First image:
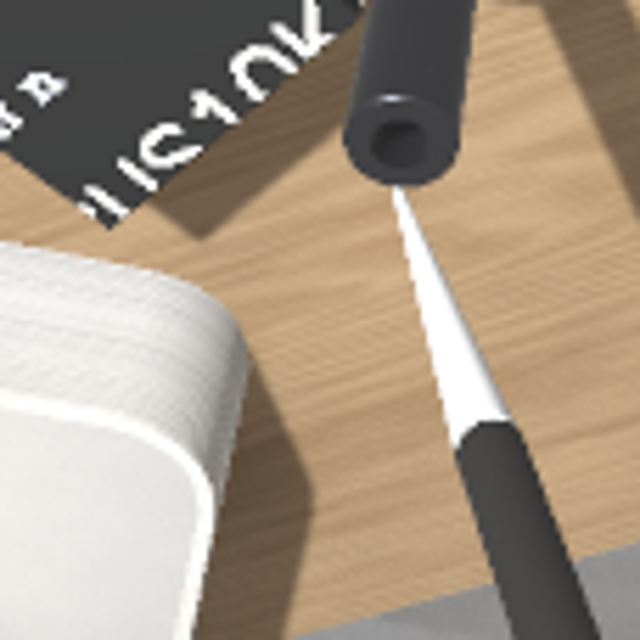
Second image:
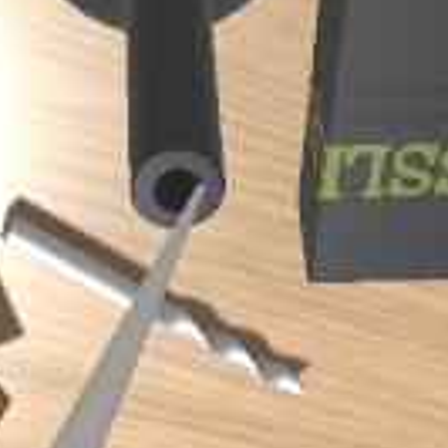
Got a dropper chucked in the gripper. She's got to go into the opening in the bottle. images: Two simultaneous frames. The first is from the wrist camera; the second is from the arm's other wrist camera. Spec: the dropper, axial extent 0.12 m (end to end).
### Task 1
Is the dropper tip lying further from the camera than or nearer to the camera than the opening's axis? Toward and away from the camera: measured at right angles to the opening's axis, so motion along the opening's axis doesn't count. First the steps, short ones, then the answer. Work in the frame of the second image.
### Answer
The second image: tip at x=200, y=188, opening at x=177, y=190
The first image: tip at x=398, y=191, opening at x=400, y=144
Let g be the gap along the axis, d the offset away from the second image's camera, and s the offset to the right in the second image
s ≈ 2.8 mm
In the second image it looks 0.0 mm out along the axis: 0.61 g + 0.79 d - 0.01 s = 0.0
In the first image it looks 4.7 mm out along the axis: 0.61 g - 0.42 d + 0.68 s = 4.7
Solving: g = 3.0 mm, d = -2.3 mm
Answer: Nearer

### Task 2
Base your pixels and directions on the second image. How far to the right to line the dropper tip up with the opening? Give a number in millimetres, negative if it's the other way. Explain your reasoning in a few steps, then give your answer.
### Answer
Tip at x=200, y=188, opening at x=177, y=190
Gap along the axis ≈ 3.0 mm
Pushed straight in, it lands at x=199, y=172
Its miss has a component of 23.2 px to the right
Scale that way ≈ 8.29 px/mm
Offset = 23.2 / 8.29 = 2.8 mm
Answer: -2.8

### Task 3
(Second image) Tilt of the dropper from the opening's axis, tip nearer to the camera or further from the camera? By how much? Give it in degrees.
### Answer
2° further

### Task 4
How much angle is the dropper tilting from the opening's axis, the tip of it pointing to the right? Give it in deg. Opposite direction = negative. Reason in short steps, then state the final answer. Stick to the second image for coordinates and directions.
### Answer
Tip at x=200, y=188
30 mm back along its center line: x=119, y=360
If it were straight, that would be at x=213, y=372
The difference has a component of 93.1 px to the left
At about 9.33 px/mm, that's 93.1 / 9.33 = 10.0 mm
Its tail end leans asin(10.0 / 30) = 19° that way, so its tip points to the right
Answer: 19
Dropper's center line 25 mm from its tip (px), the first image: x=439, y=307
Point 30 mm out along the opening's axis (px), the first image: x=367, y=349
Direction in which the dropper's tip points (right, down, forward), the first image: [-0.23, -0.30, 0.93]
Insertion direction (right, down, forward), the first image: [0.02, -0.52, 0.85]
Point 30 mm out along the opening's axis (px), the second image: x=187, y=370
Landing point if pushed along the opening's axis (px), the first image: x=401, y=173

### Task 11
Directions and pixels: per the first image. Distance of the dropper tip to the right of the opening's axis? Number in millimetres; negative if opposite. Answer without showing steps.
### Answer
0.5
